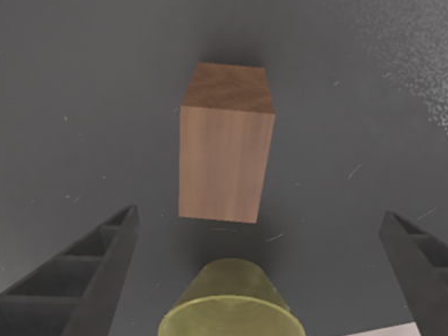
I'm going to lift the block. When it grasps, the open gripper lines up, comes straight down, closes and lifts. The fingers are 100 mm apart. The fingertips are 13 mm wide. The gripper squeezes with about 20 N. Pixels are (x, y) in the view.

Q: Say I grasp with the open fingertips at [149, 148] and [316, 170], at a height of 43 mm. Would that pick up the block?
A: Yes.
